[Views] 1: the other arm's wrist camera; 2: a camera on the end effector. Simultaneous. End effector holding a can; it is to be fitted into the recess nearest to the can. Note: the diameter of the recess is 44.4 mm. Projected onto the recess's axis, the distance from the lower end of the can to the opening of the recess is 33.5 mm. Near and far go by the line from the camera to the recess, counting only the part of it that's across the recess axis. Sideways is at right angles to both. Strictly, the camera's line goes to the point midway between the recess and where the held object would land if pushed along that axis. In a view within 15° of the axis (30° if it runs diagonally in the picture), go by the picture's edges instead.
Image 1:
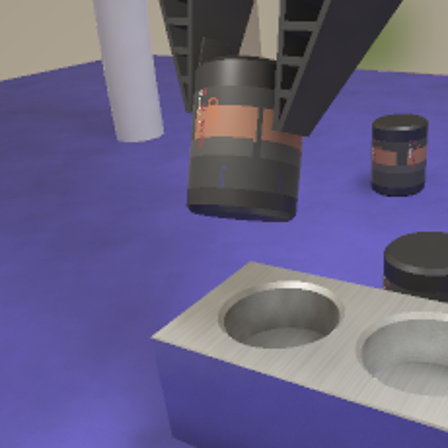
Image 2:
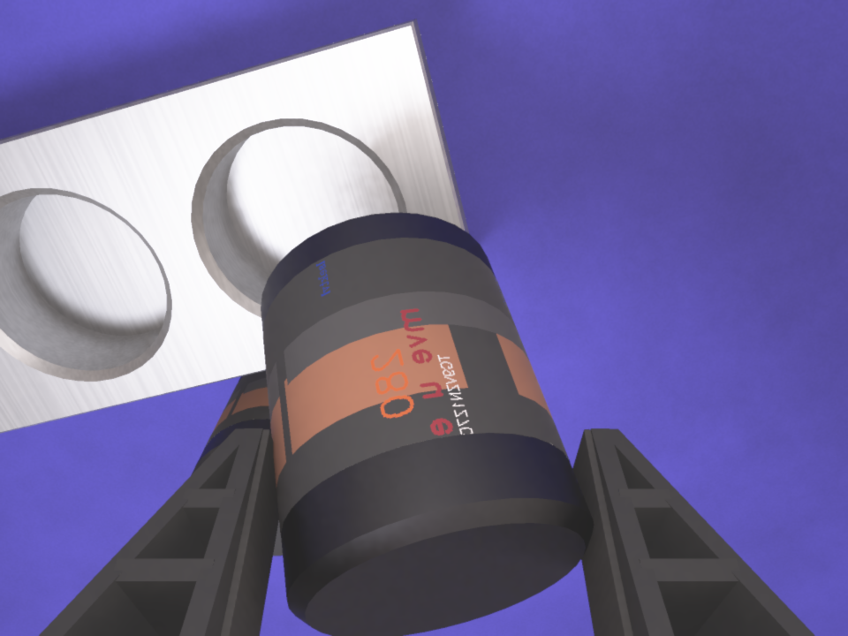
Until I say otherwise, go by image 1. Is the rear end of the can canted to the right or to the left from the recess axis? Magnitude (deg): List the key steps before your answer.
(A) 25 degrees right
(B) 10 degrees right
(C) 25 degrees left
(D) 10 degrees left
Leading end at [241, 216]
50 mm back along its center line: [251, 79]
If it were straight, that would be at [225, 75]
The difference has a component of 25.4 px to the right
At about 2.88 px/mm, that's 25.4 / 2.88 = 8.8 mm
Its rear end leans asin(8.8 / 50) = 10° that way, so its leading end points to the left
=> B

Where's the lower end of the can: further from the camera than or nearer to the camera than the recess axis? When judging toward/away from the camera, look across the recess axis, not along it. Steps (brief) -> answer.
Image 1: leading end at [241, 216], recess at [281, 312]
Image 2: leading end at [377, 294], recess at [300, 230]
Let g be the gap along the axis, d the offset away from image 1's camera, and s the offset to the right in image 1
s ≈ -11.5 mm
In image 1 it looks 36.5 mm out along the axis: 0.85 g + 0.52 d + 0.02 s = 36.5
In image 2 it looks 17.1 mm across the axis (right is positive): 0.99 d - 0.14 s = 17.1
Solving: g = 33.6 mm, d = 15.6 mm
=> Further

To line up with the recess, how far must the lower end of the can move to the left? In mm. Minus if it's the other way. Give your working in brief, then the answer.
Leading end at [241, 216], recess at [281, 312]
Gap along the axis ≈ 33.5 mm
Pushed straight in, it lands at [249, 294]
Its miss has a component of 29.5 px to the left
Scale that way ≈ 2.56 px/mm
Offset = 29.5 / 2.56 = 11.5 mm
=> -11.5

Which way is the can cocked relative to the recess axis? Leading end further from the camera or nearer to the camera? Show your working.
If it were straight, the can would be seen about 68° from end-on
It's seen about 94° from end-on
Its rear end leans 94 - 68 = 26° further from the camera, so its leading end points nearer to the camera
=> Nearer
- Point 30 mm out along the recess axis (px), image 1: [275, 239]
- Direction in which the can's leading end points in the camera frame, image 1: [-0.08, 0.99, 0.08]
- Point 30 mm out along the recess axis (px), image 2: [272, 280]
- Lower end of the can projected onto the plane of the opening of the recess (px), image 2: [387, 236]

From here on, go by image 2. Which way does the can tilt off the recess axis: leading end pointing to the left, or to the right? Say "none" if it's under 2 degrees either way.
Left
